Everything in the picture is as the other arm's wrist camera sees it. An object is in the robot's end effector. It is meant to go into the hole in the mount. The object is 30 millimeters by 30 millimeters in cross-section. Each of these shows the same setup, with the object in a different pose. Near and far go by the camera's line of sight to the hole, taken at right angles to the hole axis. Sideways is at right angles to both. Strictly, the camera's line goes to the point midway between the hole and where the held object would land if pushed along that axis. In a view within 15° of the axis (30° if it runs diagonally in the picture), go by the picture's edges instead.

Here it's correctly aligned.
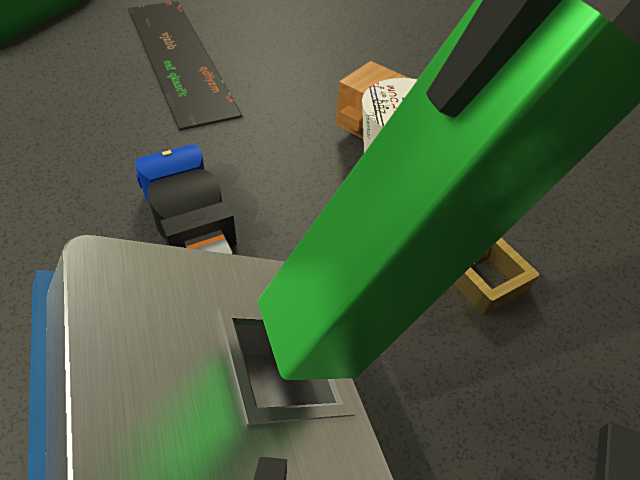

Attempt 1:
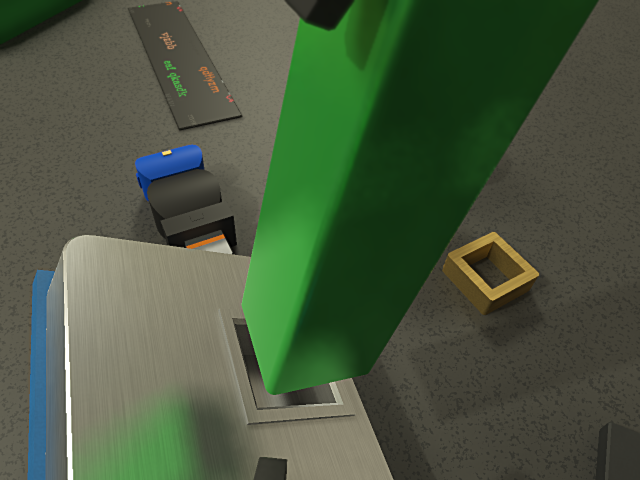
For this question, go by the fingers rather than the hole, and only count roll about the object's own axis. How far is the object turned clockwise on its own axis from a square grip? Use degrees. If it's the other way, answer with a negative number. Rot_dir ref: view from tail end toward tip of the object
17
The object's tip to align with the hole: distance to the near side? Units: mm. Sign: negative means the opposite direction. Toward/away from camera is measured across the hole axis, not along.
-17.0
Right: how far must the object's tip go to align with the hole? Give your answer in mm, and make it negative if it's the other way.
1.1
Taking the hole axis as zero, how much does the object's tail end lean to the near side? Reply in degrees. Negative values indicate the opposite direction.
16
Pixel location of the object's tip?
(305, 335)
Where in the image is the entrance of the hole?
(287, 361)
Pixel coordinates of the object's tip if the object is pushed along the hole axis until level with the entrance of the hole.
(259, 388)
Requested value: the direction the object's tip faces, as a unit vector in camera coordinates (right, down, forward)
[-0.23, 0.67, 0.71]

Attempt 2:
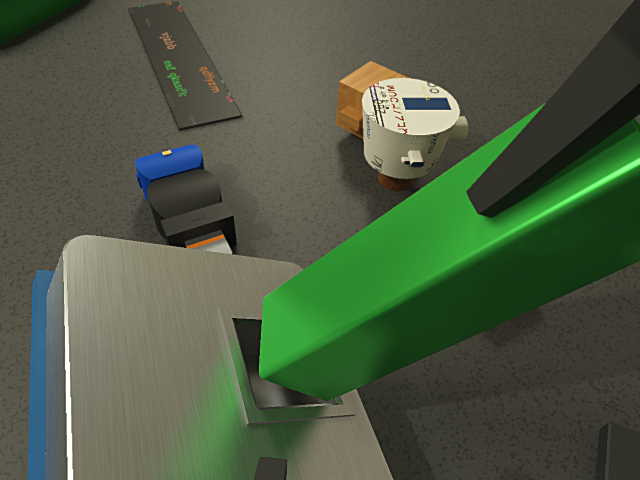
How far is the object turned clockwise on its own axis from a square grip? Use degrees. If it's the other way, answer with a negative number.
15
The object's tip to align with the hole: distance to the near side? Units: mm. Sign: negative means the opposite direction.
2.2
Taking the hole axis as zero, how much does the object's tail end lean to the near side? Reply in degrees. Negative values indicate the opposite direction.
2
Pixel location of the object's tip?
(297, 347)
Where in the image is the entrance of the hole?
(287, 361)
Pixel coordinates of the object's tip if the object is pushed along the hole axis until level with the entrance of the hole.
(289, 356)
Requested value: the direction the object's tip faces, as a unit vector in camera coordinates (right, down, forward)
[-0.67, 0.48, 0.56]

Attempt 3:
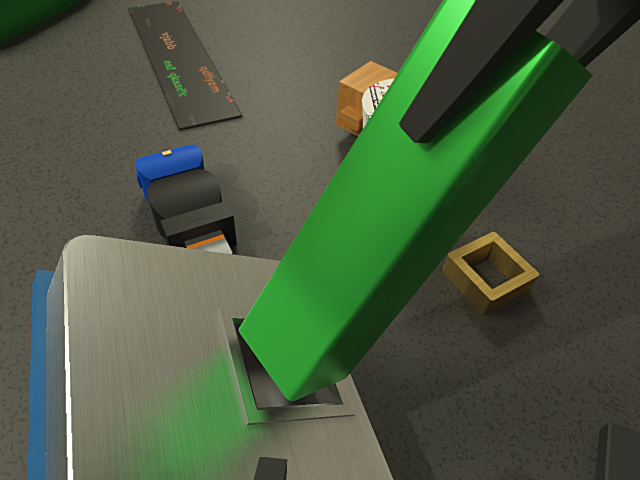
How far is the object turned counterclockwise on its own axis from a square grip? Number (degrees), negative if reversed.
0
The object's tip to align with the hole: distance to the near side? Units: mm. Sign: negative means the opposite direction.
0.0
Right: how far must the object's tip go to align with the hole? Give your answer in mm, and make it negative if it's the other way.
0.0
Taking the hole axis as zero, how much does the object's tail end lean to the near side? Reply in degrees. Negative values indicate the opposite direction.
-5
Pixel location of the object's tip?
(294, 353)
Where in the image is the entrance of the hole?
(287, 361)
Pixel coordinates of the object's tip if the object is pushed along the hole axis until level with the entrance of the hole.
(287, 360)
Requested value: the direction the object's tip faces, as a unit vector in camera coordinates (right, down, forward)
[-0.49, 0.75, 0.45]

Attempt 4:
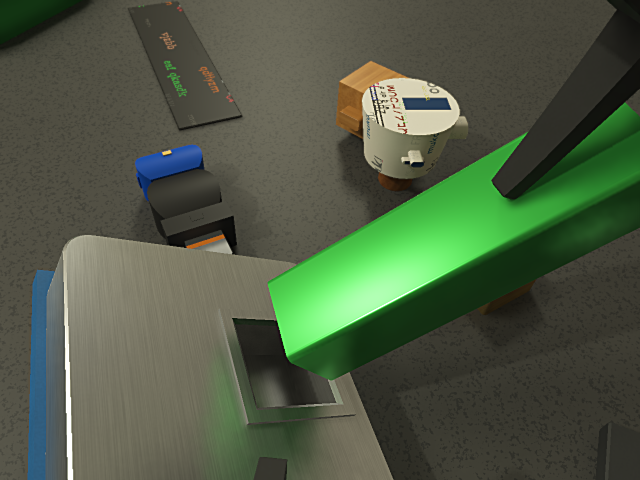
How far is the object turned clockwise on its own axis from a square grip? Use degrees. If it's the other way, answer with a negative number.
1
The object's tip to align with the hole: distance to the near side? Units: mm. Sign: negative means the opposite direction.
5.1
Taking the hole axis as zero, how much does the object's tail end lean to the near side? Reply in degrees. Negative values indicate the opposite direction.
-19
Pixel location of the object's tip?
(300, 331)
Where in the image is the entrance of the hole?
(287, 361)
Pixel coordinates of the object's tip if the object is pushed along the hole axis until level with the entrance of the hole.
(287, 346)
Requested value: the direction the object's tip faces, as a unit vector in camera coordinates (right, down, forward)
[-0.84, 0.49, 0.25]

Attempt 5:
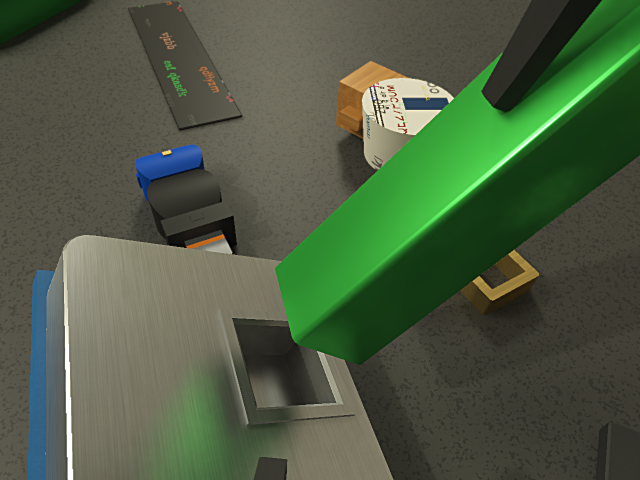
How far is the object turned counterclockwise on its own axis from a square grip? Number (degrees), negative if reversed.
0
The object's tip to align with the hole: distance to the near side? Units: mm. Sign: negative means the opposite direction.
0.9
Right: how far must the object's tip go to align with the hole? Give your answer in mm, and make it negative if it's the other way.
2.1
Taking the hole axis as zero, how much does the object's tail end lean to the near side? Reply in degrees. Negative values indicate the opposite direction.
-10
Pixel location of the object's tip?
(318, 315)
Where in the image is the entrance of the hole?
(287, 361)
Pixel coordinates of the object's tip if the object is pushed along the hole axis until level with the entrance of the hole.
(284, 355)
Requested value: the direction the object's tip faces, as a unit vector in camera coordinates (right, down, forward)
[-0.67, 0.63, 0.39]

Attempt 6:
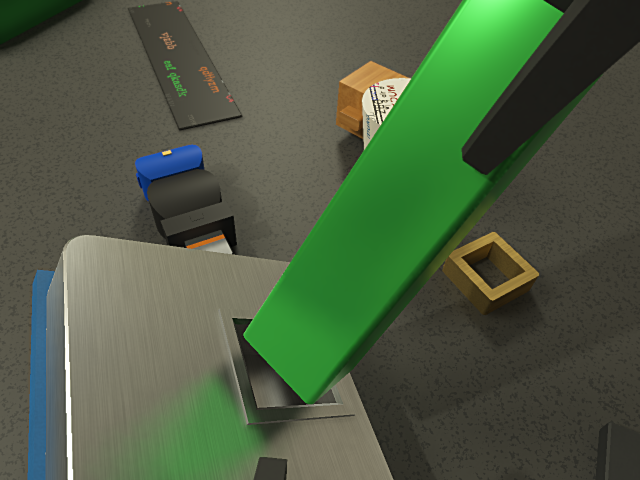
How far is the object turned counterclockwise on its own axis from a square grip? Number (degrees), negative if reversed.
-26
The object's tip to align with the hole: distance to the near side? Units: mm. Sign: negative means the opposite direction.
-2.7
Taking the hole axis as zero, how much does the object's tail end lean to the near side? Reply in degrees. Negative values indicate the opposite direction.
-5
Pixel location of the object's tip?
(301, 351)
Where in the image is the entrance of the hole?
(287, 361)
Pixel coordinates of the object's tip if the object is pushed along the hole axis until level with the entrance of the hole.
(286, 368)
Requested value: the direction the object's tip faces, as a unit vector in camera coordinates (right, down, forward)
[-0.50, 0.74, 0.45]

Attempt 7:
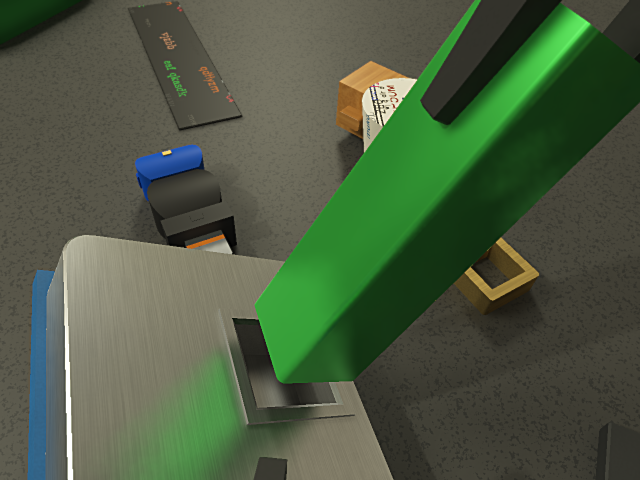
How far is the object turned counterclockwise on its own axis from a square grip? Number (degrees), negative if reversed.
0
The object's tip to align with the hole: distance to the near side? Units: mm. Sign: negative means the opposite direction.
0.1
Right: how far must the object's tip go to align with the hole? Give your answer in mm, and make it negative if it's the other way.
0.1
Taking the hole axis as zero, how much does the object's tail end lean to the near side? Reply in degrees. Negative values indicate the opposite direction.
0
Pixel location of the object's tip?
(304, 341)
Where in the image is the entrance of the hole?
(287, 361)
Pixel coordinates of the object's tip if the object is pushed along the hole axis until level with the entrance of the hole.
(287, 360)
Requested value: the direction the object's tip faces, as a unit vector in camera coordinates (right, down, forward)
[-0.51, 0.68, 0.53]
